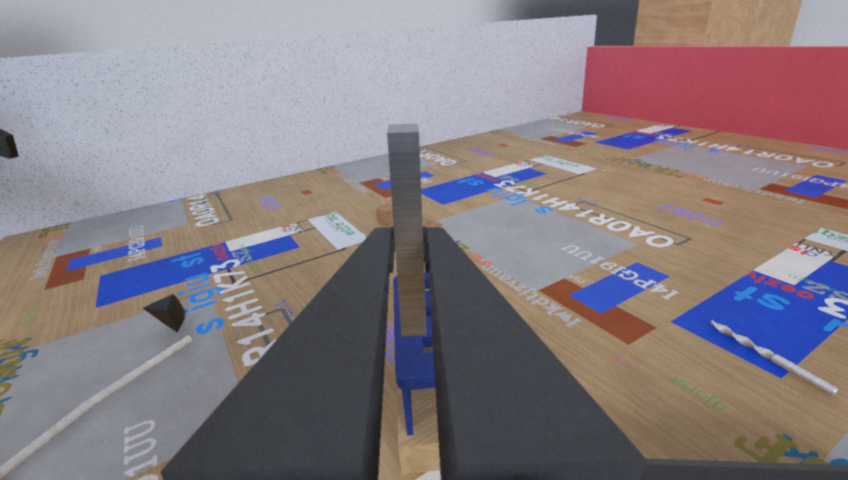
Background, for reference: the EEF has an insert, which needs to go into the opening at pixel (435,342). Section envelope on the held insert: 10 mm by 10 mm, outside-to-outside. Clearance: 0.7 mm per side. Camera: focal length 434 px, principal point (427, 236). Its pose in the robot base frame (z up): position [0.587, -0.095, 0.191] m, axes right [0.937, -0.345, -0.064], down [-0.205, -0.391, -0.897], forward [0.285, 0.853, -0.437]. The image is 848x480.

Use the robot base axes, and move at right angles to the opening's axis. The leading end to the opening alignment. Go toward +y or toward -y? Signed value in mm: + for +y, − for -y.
15.3
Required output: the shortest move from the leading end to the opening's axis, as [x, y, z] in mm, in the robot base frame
[13.8, 15.3, 0.0]
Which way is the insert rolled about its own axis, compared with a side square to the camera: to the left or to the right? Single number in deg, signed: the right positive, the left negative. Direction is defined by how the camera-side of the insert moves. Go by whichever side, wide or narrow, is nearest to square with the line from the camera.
-1
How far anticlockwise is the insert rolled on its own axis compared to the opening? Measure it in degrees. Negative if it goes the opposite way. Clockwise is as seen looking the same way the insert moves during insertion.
-3
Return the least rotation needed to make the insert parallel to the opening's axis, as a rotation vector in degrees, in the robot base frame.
[-2, -1, 0]
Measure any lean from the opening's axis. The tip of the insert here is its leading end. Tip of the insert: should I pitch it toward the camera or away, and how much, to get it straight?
Toward, 2°
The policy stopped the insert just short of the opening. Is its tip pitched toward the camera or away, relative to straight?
Its tip is pitched away from the camera.
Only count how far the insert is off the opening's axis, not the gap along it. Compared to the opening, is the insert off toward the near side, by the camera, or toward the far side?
Toward the near side, 18.6 mm.
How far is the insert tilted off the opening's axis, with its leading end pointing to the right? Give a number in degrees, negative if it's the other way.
-2
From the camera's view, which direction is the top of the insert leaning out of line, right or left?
Right
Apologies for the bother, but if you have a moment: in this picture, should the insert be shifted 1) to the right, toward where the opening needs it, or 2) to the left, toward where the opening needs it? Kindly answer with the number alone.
1
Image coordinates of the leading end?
(413, 328)
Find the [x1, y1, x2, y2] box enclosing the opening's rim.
[422, 333, 448, 351]
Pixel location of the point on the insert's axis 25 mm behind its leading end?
(411, 276)
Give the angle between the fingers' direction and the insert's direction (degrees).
89°
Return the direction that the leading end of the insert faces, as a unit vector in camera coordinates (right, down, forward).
[0.03, 0.89, 0.46]
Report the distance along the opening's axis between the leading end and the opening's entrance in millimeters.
23.5 mm
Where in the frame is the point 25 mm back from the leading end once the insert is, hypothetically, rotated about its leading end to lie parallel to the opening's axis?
(408, 275)
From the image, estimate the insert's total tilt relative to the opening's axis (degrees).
3°
